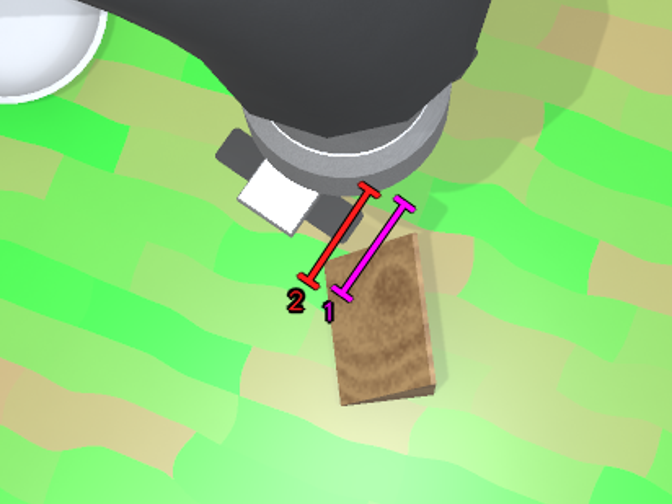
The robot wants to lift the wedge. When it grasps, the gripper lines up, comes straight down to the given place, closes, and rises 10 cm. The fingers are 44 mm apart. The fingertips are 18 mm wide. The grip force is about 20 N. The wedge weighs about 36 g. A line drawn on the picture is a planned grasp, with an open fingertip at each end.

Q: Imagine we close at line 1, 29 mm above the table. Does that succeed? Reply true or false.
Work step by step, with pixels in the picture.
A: Open fingertips: (342, 293) and (404, 203)
Way in: clear.
The fingers overlap it by 15 mm from their tips.
They meet a corner or a slope.
That's too steep for friction to hold.
Answer: false
